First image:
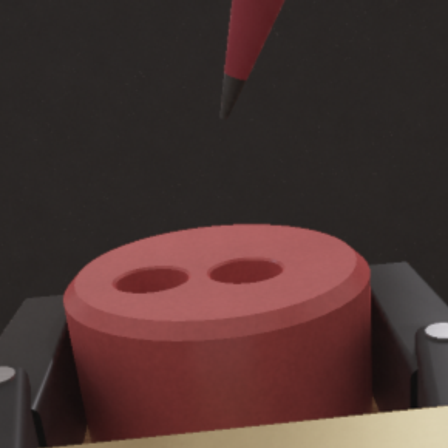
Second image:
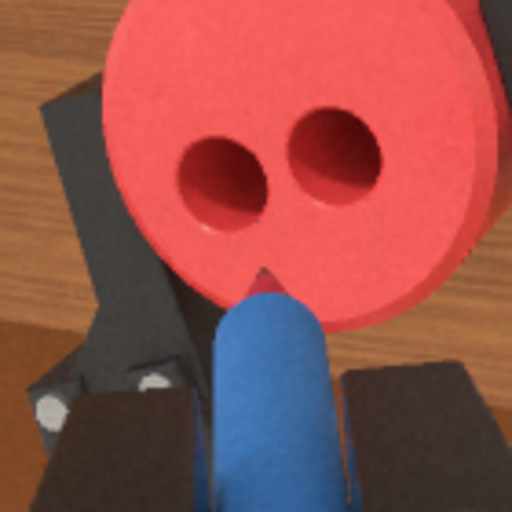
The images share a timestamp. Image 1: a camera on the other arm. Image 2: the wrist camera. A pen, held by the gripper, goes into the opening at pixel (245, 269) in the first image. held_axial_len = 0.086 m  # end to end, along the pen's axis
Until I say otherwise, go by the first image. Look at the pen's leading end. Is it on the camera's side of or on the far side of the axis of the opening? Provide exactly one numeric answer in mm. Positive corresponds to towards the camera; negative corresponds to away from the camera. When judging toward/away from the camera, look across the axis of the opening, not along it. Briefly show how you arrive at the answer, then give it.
The first image: leading end at (223, 118), opening at (245, 269)
The second image: leading end at (264, 271), opening at (333, 158)
Let g be the gap along the axis, d the offset away from the first image's camera, and s the offset to the right in the first image
s ≈ -1.1 mm
In the first image it looks 19.8 mm out along the axis: 0.94 g + 0.33 d = 19.8
In the second image it looks 4.3 mm across the axis (down is positive): -0.91 d + 0.41 s = 4.3
Solving: g = 22.9 mm, d = -5.2 mm
Answer: 5.2
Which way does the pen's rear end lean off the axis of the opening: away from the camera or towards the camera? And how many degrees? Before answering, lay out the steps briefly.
If it were straight, the pen would be seen about 81° from end-on
It's seen about 77° from end-on
Its rear end leans 81 - 77 = 4° towards the camera, so its leading end points away from the camera
Answer: 4 deg towards
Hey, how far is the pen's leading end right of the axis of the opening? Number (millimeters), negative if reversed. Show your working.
Leading end at (223, 118), opening at (245, 269)
Gap along the axis ≈ 22.8 mm
Pushed straight in, it lands at (239, 282)
Its miss has a component of 7.8 px left
Scale that way ≈ 6.89 px/mm
Offset = 7.8 / 6.89 = 1.1 mm
Answer: -1.1
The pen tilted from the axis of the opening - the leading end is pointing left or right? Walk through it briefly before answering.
Leading end at (223, 118)
10 mm back along its center line: (245, 40)
If it were straight, that would be at (215, 36)
The difference has a component of 29.4 px right
At about 8.0 px/mm, that's 29.4 / 8.0 = 3.7 mm
Its rear end leans asin(3.7 / 10) = 22° that way, so its leading end points left
Answer: Left
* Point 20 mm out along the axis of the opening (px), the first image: (233, 132)
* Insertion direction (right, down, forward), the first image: [0.07, 0.89, 0.44]
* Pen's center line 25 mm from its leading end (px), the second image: (270, 355)
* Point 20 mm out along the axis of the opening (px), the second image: (268, 212)
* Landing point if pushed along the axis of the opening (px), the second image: (337, 206)
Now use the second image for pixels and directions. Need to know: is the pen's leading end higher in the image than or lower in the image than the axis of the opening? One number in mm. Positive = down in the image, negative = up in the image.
5.3
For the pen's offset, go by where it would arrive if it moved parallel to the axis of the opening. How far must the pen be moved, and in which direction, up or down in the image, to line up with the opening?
5.3 mm up
